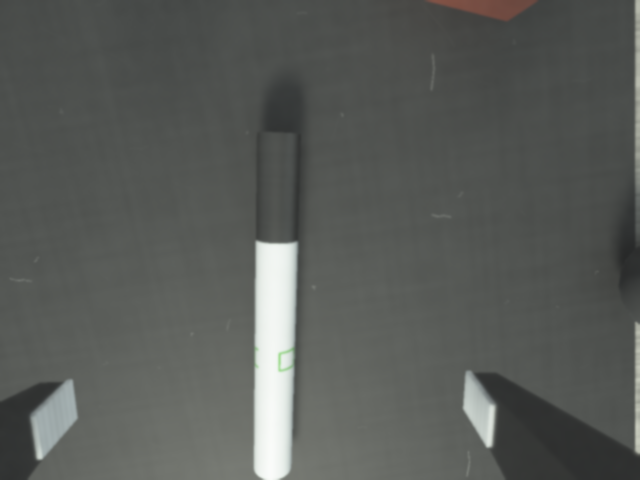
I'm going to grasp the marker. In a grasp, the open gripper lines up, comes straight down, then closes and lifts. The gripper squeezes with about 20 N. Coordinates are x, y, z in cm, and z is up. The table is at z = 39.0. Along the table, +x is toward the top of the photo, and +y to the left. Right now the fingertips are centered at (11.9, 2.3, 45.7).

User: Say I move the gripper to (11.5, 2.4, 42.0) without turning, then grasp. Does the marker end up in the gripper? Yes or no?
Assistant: No

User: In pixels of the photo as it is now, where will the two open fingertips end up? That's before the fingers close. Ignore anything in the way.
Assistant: (130, 346) and (423, 341)
